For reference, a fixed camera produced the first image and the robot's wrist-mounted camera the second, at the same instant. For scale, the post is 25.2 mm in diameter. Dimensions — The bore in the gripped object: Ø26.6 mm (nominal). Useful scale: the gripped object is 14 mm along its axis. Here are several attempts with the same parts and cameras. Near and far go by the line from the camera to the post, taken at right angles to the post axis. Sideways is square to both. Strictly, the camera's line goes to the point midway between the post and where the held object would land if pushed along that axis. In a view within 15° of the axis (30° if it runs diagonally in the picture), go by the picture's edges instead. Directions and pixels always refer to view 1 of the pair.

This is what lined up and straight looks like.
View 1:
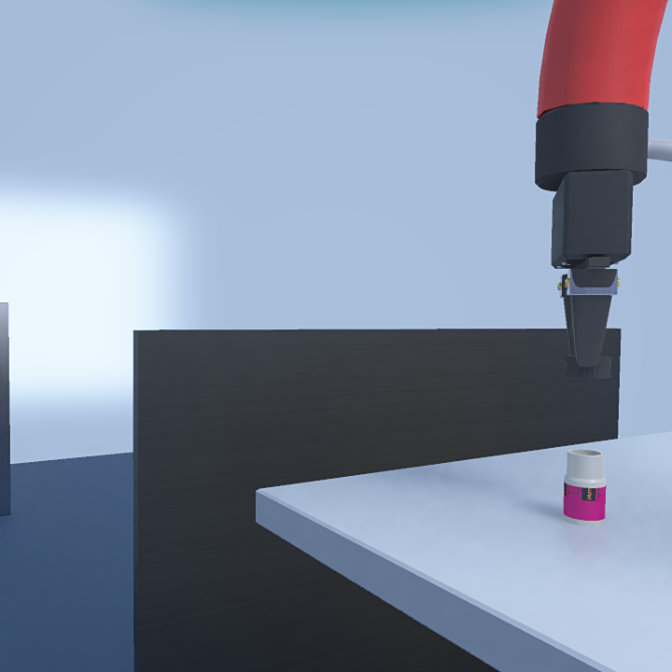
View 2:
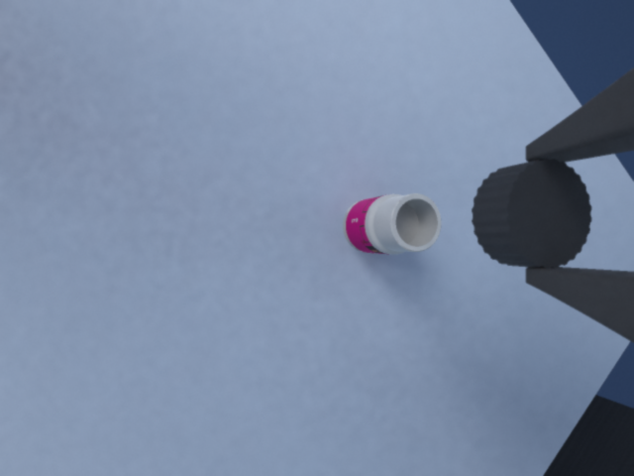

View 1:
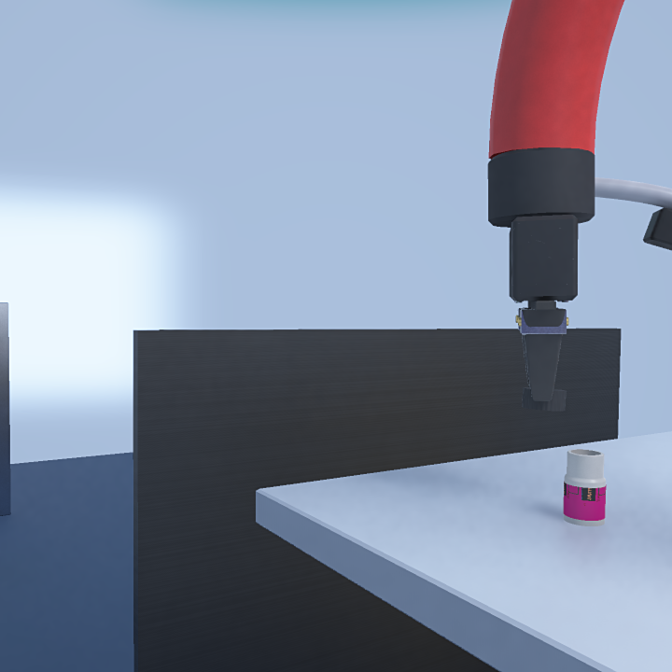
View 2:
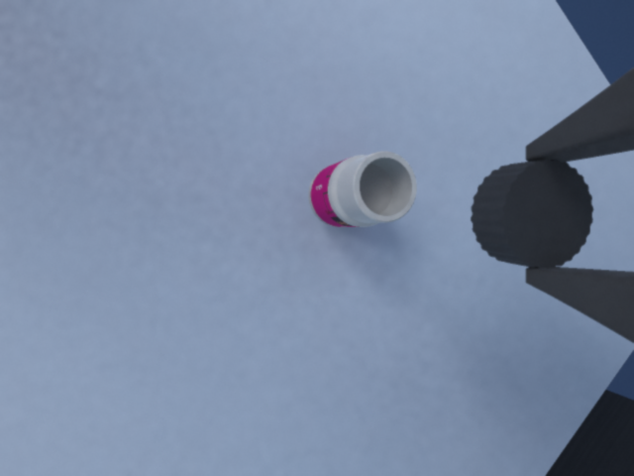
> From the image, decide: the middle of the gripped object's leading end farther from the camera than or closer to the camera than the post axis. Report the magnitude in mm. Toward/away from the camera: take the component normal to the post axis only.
6.8 mm farther
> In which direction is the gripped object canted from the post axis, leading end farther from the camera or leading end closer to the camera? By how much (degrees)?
3° closer
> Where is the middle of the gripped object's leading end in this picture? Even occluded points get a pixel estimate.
[543, 408]
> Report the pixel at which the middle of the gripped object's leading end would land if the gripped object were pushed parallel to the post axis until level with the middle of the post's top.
[542, 447]
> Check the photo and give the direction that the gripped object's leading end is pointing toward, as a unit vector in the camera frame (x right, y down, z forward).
[-0.06, 1.00, 0.01]
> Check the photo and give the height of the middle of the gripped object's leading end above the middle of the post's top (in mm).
29.2

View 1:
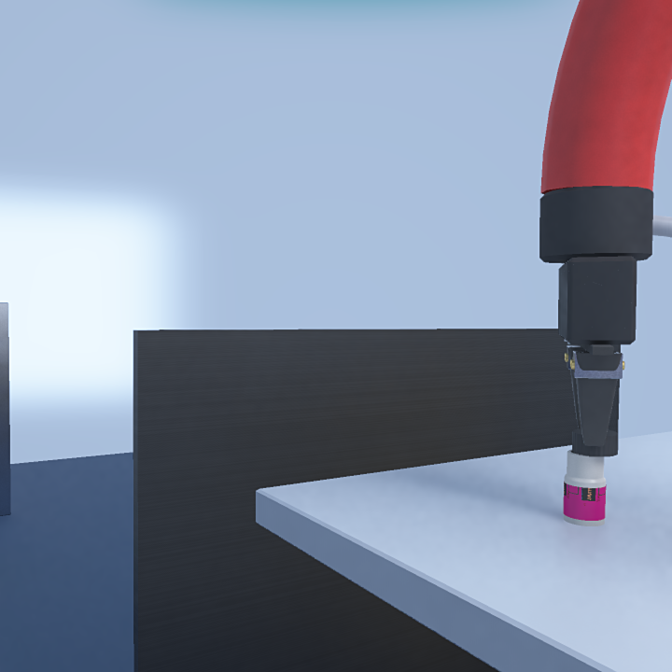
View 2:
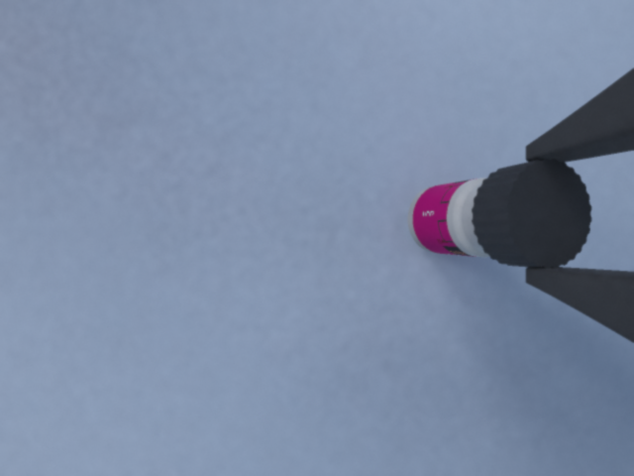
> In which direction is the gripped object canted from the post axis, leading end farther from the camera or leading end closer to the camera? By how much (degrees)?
1° farther
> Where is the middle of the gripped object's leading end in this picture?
[594, 452]
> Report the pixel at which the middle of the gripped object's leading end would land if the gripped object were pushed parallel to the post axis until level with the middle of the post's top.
[594, 452]
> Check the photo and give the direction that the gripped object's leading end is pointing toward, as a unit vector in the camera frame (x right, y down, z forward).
[0.01, 1.00, 0.06]
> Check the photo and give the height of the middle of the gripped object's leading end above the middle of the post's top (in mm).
0.5

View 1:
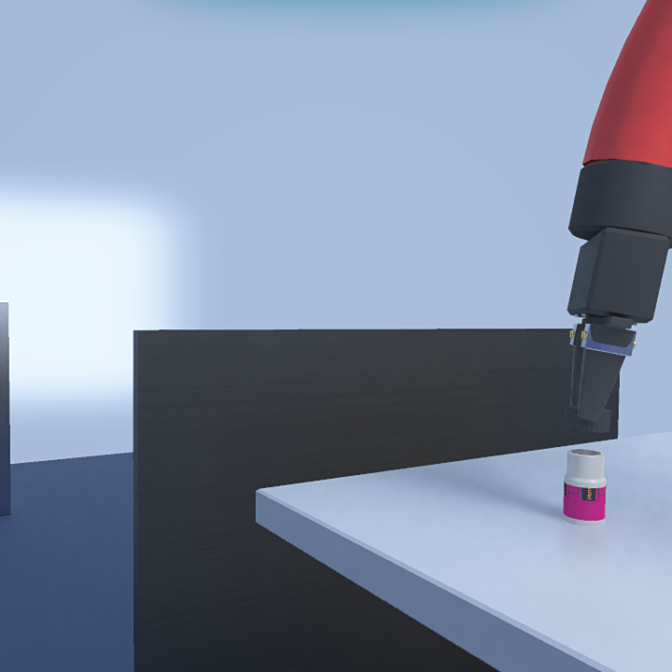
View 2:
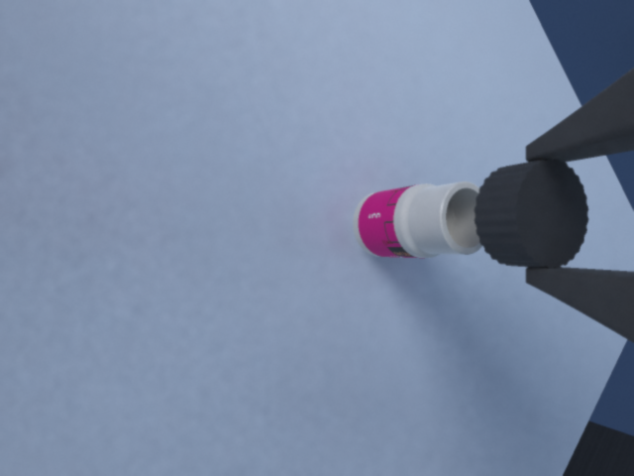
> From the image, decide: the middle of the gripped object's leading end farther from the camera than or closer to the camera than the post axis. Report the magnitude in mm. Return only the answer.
0.3 mm farther
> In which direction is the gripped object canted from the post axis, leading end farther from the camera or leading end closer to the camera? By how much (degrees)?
2° closer
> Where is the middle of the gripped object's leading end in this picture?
[586, 428]
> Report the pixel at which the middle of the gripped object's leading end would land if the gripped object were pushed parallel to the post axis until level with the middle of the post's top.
[585, 452]
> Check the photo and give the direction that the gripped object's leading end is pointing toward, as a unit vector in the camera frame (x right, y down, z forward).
[-0.07, 1.00, 0.04]
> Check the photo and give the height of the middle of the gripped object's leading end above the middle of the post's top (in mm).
17.1

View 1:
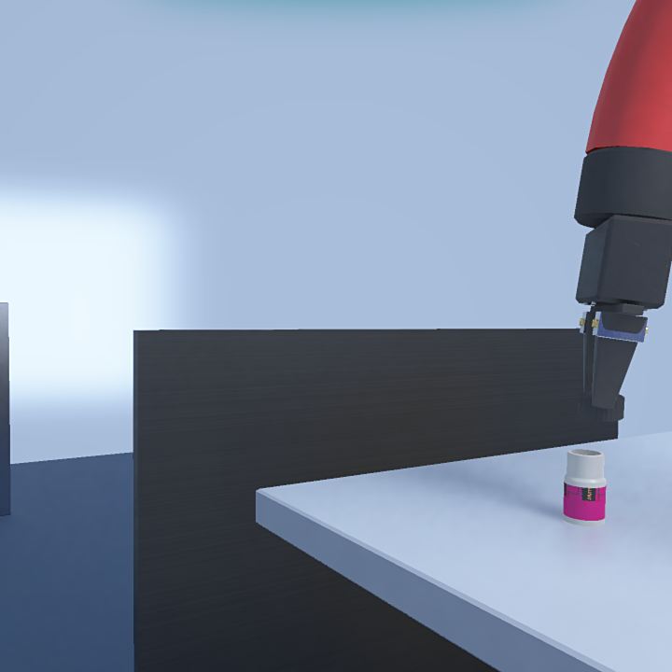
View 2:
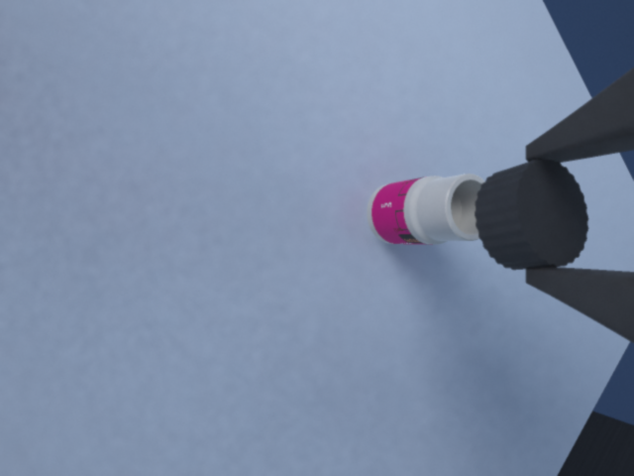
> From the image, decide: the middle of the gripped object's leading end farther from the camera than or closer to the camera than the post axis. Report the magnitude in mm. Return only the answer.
7.6 mm farther
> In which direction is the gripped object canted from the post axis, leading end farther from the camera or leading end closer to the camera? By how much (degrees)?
8° farther
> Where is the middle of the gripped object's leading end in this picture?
[600, 415]
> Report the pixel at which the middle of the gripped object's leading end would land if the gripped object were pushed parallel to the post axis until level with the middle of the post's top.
[599, 451]
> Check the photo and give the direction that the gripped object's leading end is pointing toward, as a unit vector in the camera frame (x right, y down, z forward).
[0.02, 0.98, 0.17]
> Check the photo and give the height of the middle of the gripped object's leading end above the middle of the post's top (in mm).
26.2

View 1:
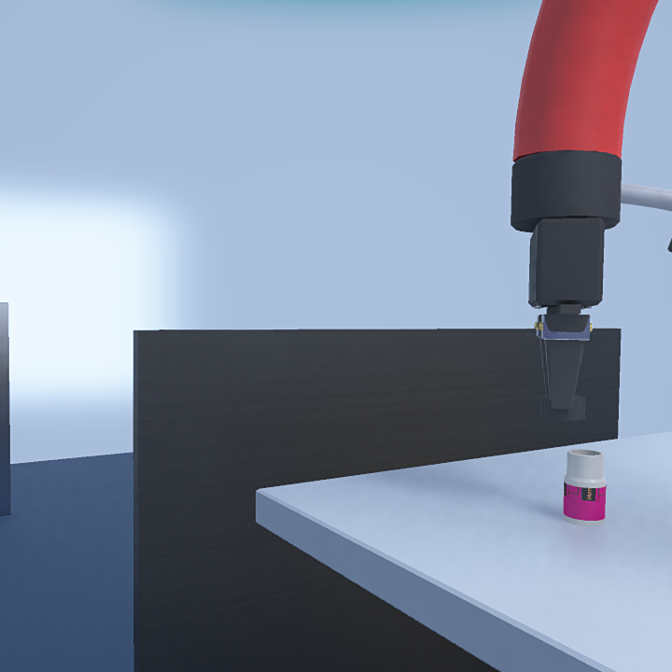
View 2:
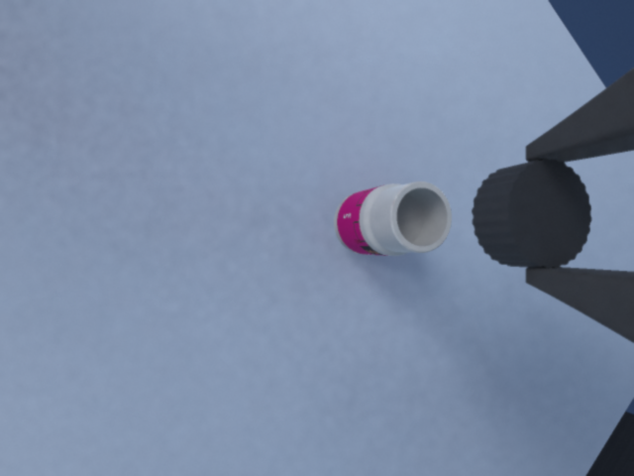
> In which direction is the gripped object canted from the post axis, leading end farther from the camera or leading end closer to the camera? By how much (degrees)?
1° farther
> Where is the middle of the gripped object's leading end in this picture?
[562, 417]
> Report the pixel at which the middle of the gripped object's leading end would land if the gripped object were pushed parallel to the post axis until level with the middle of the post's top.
[561, 450]
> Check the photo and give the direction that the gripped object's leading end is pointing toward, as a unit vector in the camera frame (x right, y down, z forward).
[0.00, 1.00, 0.06]
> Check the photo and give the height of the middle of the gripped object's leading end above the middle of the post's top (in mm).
24.7
